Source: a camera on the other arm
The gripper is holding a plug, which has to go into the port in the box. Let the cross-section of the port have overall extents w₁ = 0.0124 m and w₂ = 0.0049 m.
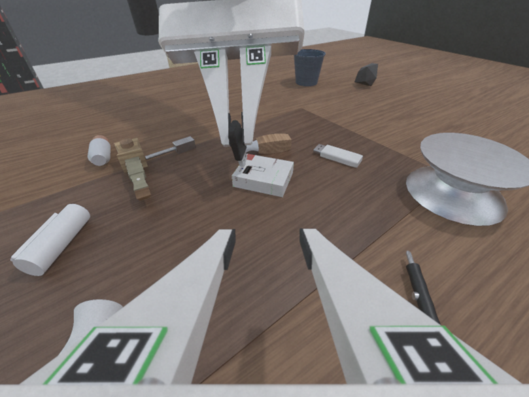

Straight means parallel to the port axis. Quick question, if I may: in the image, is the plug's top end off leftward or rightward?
It is off 8° leftward.
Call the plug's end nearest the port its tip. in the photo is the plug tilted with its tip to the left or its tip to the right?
right
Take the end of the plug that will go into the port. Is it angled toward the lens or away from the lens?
Away from the lens
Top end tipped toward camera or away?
toward
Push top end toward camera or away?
away
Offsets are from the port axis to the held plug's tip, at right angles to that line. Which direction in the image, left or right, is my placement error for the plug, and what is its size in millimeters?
Left, 3.2 mm
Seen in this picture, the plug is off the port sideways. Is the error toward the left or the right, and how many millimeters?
Toward the left, 3.2 mm
